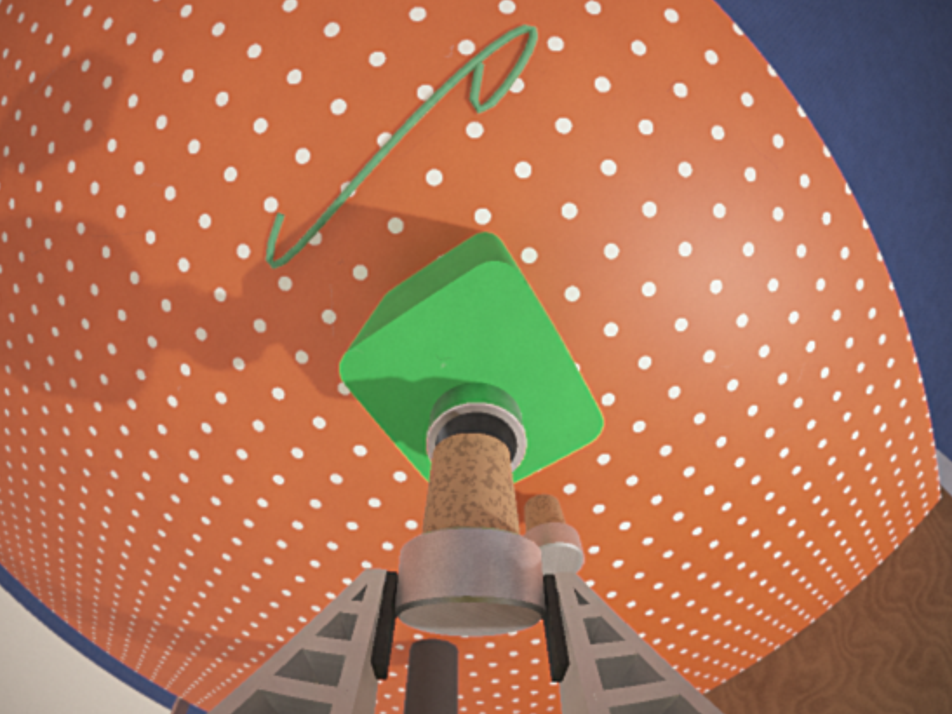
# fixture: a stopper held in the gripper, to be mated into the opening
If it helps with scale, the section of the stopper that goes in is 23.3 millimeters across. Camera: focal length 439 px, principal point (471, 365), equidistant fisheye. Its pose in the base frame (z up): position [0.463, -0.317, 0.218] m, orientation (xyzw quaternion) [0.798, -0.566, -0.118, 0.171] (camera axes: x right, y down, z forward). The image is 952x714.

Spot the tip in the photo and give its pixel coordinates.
(471, 457)
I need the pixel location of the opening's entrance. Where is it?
(476, 447)
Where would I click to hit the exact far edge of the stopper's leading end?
(471, 478)
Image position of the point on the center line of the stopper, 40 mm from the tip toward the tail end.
(470, 600)
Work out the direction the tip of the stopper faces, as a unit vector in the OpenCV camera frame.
[0.00, -0.67, 0.74]
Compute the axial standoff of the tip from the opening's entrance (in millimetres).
9 mm
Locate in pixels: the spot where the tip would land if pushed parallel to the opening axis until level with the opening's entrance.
(471, 439)
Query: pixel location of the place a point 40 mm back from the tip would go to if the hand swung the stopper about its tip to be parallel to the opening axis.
(471, 573)
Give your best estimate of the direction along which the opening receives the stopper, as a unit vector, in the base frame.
[0.00, 0.00, -1.00]
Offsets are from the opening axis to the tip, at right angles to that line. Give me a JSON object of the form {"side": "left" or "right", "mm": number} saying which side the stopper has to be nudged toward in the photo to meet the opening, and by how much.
{"side": "right", "mm": 2}
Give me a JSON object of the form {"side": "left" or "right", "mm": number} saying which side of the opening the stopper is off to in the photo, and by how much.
{"side": "left", "mm": 2}
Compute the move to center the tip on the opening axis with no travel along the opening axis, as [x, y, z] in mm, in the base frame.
[-2.1, -2.4, 0.0]
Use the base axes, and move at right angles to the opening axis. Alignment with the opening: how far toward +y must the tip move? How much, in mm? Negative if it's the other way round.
-2
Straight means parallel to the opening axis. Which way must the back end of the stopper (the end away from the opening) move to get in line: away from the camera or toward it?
Toward it
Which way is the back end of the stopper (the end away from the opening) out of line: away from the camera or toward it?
Away from the camera
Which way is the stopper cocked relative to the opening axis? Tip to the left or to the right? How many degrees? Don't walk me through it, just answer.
Right, 1°
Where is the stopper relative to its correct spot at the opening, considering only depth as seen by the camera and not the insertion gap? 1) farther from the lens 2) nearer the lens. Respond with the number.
2
